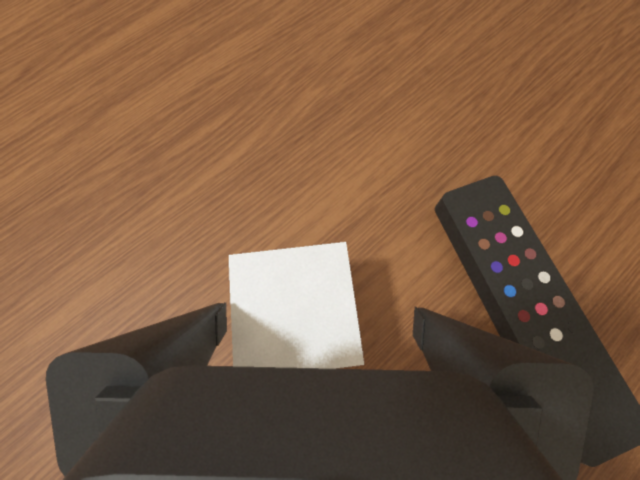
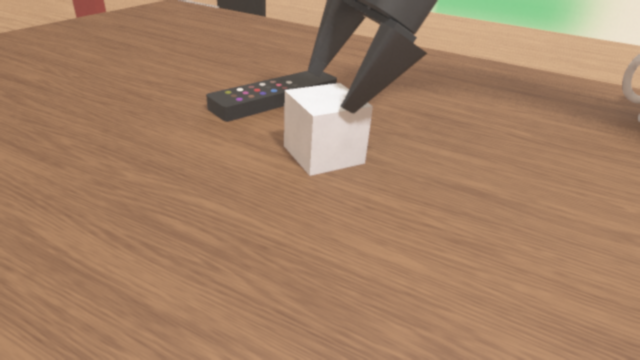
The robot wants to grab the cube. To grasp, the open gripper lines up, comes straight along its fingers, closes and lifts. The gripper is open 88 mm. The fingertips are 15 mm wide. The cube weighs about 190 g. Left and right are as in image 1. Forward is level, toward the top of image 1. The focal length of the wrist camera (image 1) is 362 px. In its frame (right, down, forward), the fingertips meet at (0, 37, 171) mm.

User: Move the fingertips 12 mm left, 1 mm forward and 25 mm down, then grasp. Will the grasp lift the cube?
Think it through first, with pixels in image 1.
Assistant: Open fingertips: (215, 320) and (379, 324)
Their height above the table: 37 mm
Way in: clear.
The fingers overlap it by 31 mm from their tips.
Width at the pads: 62 mm
Once gripped, the pads press on it head-on.
Weight: about 190 g
Center of mass: (296, 315)
The pads can hold that.
Answer: Yes.

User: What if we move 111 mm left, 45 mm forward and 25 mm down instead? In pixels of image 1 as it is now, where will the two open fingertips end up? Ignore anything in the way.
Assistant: (51, 242) and (203, 245)

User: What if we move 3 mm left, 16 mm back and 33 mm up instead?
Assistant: (192, 348) and (429, 353)

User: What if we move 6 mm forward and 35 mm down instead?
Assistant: (242, 312) and (397, 316)

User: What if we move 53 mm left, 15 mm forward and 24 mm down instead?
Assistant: (142, 293) and (303, 297)
